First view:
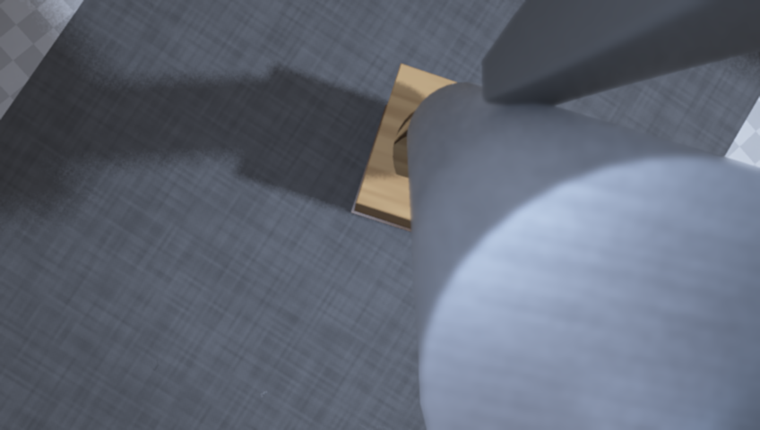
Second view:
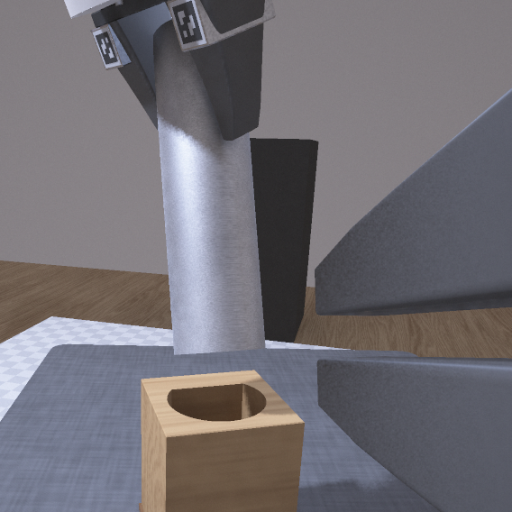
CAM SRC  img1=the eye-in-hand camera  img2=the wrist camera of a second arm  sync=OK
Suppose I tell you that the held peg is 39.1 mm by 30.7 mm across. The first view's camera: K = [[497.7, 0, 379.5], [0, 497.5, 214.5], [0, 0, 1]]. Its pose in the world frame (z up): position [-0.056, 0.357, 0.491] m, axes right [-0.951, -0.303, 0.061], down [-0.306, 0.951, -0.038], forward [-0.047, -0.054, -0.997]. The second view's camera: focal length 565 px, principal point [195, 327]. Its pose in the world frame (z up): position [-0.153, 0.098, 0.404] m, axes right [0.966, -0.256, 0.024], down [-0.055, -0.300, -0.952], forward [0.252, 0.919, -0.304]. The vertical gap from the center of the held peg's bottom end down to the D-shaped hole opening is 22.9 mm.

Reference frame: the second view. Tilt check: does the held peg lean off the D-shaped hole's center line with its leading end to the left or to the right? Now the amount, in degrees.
6 degrees right
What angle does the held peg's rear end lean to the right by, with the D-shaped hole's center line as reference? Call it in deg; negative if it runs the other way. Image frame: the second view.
-6
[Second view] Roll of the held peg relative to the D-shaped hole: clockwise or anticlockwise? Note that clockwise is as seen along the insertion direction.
anticlockwise
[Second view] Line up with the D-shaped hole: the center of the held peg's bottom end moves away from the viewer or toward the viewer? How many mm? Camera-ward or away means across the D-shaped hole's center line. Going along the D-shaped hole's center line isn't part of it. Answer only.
1.6 mm away
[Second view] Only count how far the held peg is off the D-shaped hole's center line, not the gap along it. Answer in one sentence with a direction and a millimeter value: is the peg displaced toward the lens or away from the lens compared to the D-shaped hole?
It is displaced 1.6 mm toward the lens.
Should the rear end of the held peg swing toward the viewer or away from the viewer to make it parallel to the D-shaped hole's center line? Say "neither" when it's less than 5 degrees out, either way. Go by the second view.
toward
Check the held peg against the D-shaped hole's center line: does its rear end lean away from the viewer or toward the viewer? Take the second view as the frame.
away
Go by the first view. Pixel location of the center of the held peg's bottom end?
[462, 140]
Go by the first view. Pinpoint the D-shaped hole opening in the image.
[448, 155]
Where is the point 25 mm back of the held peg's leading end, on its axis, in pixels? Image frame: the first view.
[472, 152]
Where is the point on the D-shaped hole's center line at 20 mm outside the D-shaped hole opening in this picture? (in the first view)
[459, 146]
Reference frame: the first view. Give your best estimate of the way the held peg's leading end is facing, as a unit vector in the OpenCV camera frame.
[0.04, -0.30, 0.95]
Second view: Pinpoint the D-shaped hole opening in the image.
[216, 398]
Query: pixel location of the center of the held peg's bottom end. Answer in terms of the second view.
[219, 351]
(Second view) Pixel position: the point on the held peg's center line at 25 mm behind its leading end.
[215, 293]
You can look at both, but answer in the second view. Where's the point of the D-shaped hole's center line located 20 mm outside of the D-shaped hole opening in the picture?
[218, 356]
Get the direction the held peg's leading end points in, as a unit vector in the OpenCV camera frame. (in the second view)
[0.07, 1.00, -0.03]
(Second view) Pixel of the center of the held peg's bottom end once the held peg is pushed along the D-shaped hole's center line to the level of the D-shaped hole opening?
[217, 400]
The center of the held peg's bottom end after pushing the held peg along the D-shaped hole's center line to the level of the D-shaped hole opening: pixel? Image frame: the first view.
[449, 151]
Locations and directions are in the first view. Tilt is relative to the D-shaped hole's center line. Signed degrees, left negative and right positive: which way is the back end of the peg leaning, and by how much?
-6°
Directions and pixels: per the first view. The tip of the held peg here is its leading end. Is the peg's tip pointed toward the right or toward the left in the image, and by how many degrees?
Toward the right, 6°
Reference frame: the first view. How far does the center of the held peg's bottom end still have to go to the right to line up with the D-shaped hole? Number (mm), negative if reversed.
-0.5
